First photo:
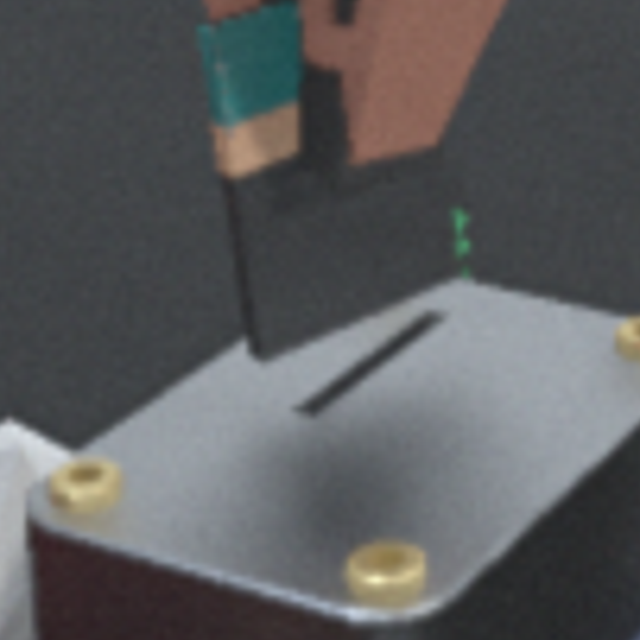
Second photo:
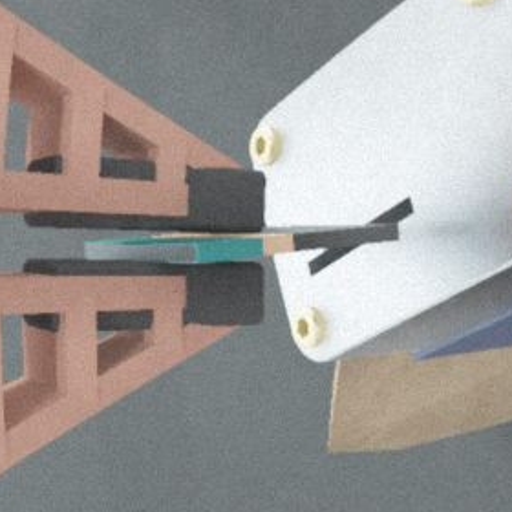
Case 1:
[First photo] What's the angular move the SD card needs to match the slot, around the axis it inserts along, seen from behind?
22 degrees counterclockwise

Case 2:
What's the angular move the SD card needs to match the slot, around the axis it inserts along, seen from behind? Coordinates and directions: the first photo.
22 degrees counterclockwise

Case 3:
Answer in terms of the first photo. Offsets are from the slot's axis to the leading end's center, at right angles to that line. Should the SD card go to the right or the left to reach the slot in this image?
The right

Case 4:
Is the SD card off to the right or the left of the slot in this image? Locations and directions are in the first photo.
The left

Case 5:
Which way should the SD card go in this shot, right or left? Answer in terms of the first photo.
It should go right.

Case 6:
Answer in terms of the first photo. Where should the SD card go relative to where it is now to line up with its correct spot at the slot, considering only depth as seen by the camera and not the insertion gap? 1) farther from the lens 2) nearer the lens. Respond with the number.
1

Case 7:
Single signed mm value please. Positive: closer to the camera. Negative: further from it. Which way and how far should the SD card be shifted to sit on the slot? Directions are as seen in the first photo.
-1.7

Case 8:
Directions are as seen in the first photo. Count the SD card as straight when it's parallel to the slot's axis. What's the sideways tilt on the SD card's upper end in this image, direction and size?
Left, 6°

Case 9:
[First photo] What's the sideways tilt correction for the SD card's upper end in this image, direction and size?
Right, 6°

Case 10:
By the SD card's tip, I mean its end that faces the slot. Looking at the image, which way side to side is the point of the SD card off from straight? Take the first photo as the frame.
Right
